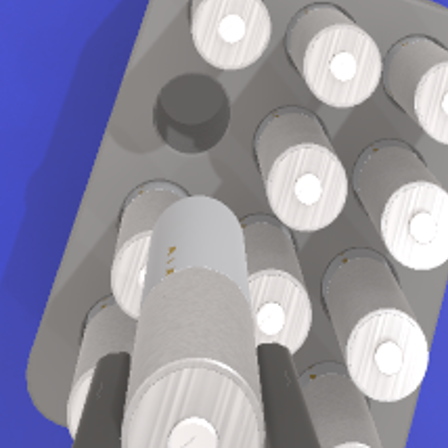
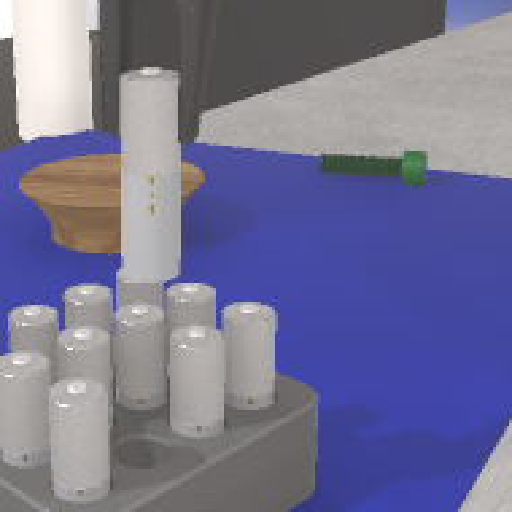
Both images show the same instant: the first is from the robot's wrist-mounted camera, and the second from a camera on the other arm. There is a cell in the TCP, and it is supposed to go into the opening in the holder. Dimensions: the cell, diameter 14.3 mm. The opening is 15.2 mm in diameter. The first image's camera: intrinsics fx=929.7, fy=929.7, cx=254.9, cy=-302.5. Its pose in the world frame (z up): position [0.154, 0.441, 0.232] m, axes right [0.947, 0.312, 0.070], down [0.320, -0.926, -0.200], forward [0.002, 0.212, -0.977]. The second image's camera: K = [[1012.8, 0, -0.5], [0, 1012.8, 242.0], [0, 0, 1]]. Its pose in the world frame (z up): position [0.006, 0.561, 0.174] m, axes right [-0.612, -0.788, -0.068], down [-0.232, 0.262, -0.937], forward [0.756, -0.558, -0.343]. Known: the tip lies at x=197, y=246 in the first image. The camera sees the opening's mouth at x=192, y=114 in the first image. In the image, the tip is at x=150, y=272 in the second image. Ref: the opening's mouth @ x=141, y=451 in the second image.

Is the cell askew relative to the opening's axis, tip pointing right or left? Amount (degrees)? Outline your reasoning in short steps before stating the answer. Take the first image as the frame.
Tip at x=197, y=246
30 mm back along its center line: x=195, y=342
If it were straight, that would be at x=199, y=340
The difference has a component of 4.0 px left
At about 8.39 px/mm, that's 4.0 / 8.39 = 0.5 mm
Its tail end leans asin(0.5 / 30) = 1° that way, so its tip points right
=> Right, 1 degree
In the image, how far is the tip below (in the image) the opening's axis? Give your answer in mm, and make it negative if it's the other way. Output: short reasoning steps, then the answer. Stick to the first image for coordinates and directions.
Tip at x=197, y=246, opening at x=192, y=114
Gap along the axis ≈ 46.9 mm
Pushed straight in, it lands at x=195, y=158
Its miss has a component of 44.0 px down in the image
Scale that way ≈ 5.34 px/mm
Offset = 44.0 / 5.34 = 8.2 mm
=> 8.2
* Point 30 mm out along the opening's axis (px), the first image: x=193, y=155
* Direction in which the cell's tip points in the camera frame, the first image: [-0.05, 0.20, 0.98]
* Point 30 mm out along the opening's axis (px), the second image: x=139, y=347
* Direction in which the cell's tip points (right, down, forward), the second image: [0.05, 0.94, 0.35]
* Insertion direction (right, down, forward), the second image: [0.07, 0.94, 0.34]
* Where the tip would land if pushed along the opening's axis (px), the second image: x=153, y=435
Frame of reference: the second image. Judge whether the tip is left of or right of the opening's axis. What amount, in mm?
Right, 3.2 mm
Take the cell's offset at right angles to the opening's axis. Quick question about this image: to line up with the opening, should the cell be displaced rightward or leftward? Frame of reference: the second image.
It should be displaced leftward.
